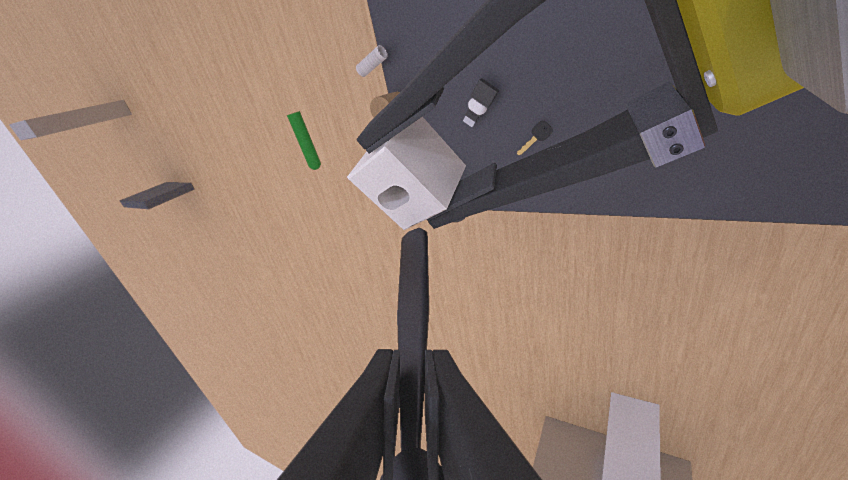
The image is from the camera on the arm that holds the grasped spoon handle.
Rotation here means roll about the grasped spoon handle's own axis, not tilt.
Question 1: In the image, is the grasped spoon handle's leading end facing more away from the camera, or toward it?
away
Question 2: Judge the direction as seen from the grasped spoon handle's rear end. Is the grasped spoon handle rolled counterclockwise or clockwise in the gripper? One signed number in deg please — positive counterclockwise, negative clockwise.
28
